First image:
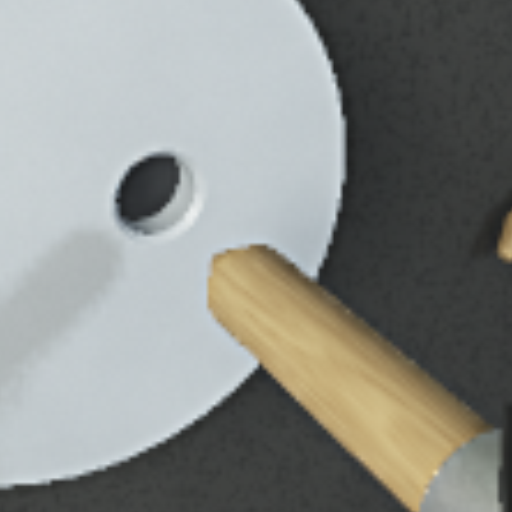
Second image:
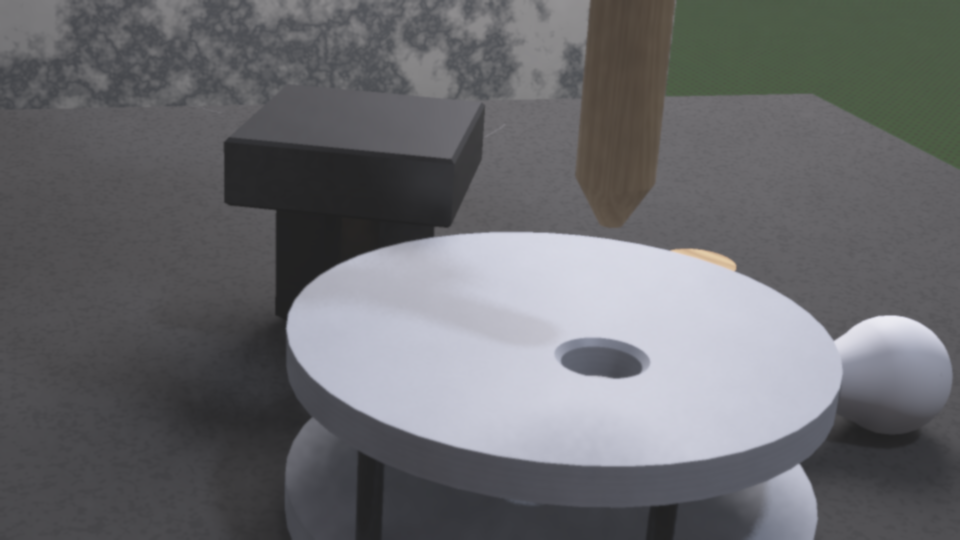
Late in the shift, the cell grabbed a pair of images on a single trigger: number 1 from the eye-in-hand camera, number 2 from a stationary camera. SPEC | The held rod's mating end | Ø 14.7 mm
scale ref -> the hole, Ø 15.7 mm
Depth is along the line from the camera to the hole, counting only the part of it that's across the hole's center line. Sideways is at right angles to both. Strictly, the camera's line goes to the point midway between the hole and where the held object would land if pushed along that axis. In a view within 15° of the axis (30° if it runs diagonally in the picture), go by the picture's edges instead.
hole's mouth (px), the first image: x=159, y=198
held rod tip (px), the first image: x=221, y=262
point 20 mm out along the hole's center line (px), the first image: x=212, y=243
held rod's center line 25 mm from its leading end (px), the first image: x=302, y=334
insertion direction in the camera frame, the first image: [-0.56, -0.44, 0.70]
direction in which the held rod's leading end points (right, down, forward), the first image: [-0.56, -0.44, 0.70]
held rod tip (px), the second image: x=610, y=224
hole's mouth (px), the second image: x=602, y=357
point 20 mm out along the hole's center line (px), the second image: x=612, y=259
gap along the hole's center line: 0.0265 m
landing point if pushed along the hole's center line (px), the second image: x=597, y=354
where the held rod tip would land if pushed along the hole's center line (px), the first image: x=151, y=200
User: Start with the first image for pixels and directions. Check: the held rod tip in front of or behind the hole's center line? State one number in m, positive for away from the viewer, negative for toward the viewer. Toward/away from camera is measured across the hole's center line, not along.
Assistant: -0.0010
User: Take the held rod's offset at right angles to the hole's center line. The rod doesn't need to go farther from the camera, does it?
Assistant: Yes, it does.
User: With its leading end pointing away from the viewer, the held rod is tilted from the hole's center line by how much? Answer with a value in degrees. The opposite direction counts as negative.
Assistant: 0
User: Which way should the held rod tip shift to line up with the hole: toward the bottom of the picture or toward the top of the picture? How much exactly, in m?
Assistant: 0.0013 m up
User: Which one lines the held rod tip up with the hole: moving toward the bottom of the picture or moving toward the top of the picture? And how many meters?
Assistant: 0.0013 m up
